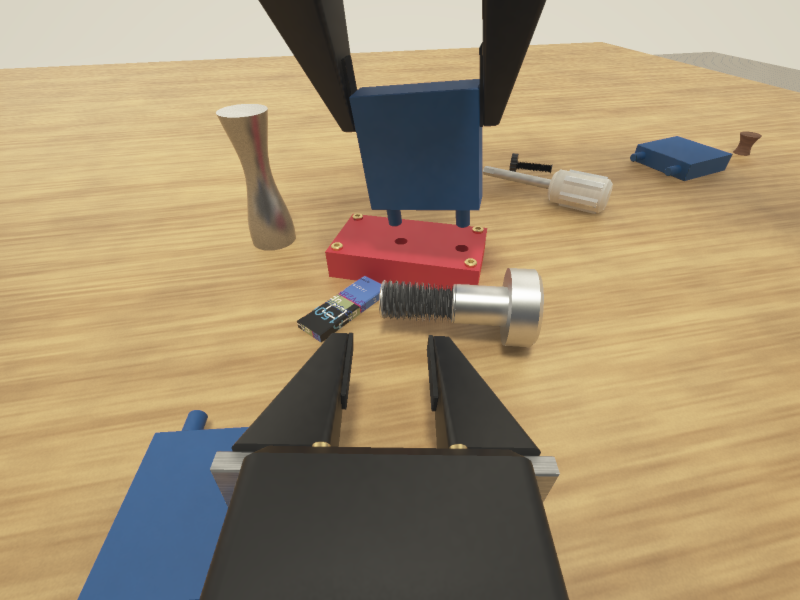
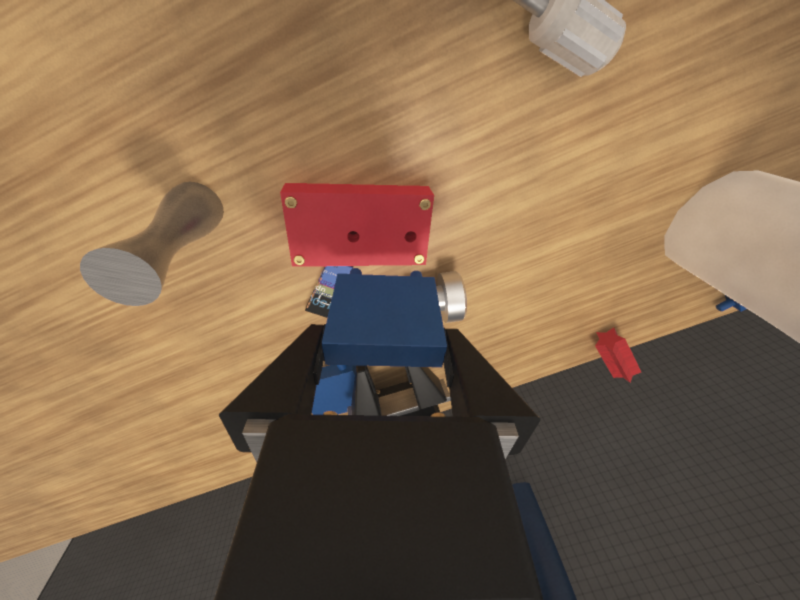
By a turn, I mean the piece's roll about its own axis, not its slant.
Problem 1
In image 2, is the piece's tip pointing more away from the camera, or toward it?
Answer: away
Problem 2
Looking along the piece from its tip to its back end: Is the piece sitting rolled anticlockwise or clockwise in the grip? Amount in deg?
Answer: 0 degrees
